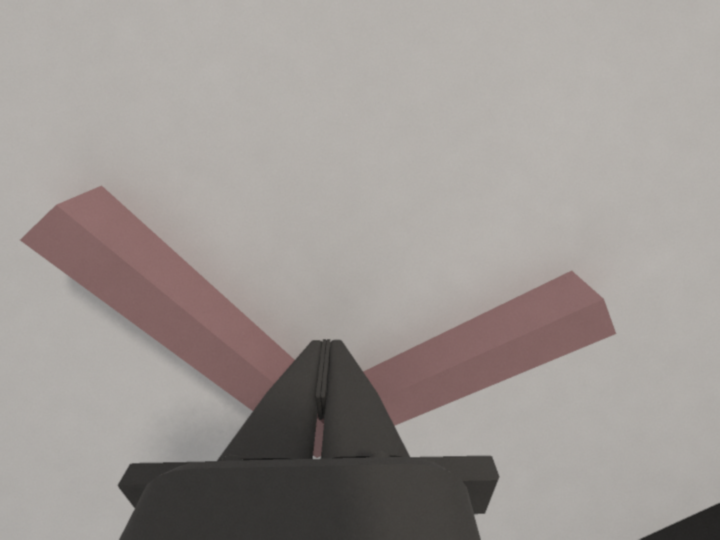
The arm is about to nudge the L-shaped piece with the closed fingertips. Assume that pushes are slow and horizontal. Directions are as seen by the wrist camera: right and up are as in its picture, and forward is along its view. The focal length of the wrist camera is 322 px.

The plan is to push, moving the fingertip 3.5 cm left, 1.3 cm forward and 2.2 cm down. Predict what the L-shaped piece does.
It slides along with almost no turn.
